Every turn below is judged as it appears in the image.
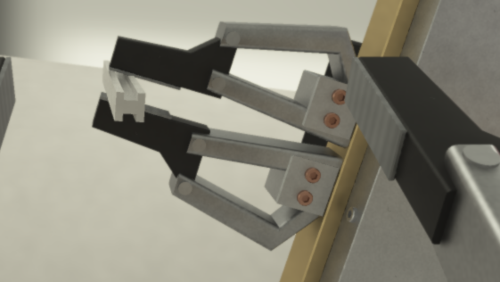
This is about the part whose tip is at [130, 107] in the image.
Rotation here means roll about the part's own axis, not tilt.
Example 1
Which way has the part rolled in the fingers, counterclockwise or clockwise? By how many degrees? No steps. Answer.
Counterclockwise, 13°
